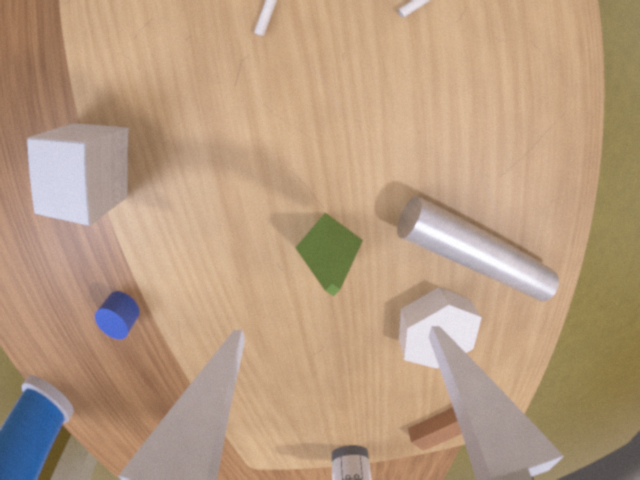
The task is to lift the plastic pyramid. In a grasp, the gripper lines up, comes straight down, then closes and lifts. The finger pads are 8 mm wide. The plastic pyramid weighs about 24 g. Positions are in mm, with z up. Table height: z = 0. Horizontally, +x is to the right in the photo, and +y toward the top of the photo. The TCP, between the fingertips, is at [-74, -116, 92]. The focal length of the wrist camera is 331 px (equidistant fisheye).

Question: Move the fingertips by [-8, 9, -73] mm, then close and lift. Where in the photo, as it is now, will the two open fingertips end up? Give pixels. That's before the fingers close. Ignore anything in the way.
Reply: [249, 246] and [387, 245]

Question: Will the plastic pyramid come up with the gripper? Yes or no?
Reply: No

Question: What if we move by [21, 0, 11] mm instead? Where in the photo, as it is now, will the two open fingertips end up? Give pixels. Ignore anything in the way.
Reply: [286, 352] and [476, 342]
